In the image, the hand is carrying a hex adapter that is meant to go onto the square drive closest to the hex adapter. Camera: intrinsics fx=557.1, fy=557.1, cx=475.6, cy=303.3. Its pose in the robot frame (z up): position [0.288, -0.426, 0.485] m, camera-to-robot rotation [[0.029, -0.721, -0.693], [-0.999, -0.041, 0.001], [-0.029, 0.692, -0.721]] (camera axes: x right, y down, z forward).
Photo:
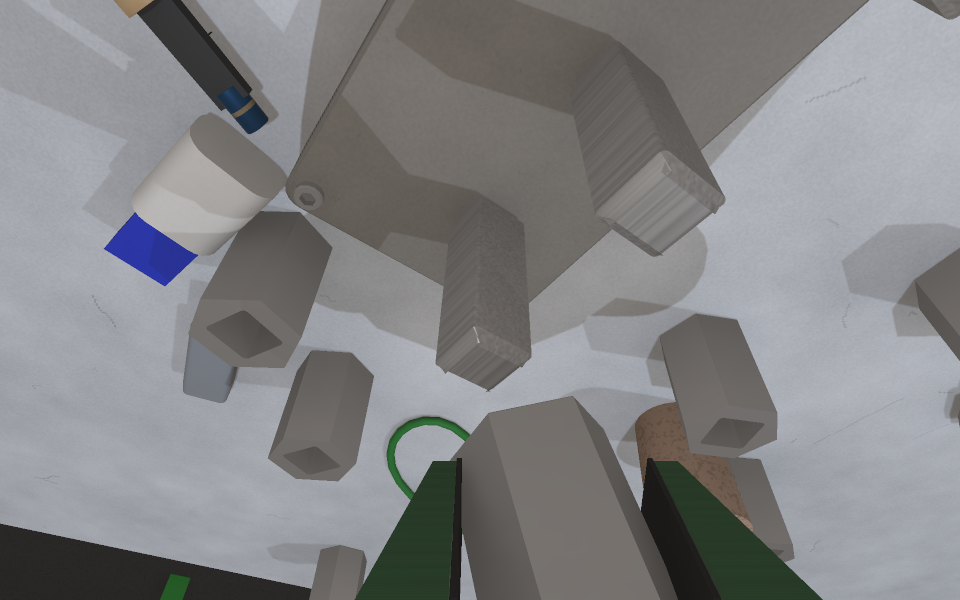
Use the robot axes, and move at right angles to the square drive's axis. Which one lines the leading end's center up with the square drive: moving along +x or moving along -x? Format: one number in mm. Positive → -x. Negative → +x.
-6.8

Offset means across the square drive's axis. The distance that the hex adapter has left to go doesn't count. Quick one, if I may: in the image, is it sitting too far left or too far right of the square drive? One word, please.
right

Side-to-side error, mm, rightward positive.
7.4 mm

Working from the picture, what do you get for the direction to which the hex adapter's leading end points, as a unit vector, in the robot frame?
[0.00, 0.25, -0.97]

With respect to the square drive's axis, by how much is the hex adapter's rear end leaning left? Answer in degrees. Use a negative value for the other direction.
-14

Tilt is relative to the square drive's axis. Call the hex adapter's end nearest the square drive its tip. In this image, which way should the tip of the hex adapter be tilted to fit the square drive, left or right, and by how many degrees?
Right, 14 degrees

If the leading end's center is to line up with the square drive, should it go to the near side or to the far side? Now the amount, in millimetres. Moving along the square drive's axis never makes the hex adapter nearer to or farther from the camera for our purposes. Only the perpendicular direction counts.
near side, 7.3 mm

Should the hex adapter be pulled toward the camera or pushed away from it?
pulled

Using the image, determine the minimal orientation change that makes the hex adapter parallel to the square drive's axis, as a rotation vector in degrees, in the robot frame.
[-14, 0, 0]

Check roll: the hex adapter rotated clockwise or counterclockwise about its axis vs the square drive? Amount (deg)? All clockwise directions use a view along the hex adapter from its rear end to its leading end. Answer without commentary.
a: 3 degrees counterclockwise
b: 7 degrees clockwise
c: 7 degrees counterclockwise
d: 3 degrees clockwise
c

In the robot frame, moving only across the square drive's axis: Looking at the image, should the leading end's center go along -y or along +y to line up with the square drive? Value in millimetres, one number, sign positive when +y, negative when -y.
7.9

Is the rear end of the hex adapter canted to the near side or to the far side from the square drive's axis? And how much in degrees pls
far side, 1 degree

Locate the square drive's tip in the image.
(482, 368)

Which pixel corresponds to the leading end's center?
(527, 444)

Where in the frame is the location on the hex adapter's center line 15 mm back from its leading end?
(555, 529)

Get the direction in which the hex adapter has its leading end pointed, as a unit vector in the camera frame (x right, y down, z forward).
[-0.22, -0.68, 0.70]

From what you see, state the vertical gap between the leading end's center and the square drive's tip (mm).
10.4 mm

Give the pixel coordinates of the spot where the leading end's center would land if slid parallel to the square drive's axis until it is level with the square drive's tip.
(524, 394)

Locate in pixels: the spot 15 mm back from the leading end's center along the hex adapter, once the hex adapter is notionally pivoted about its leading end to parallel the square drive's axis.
(530, 531)
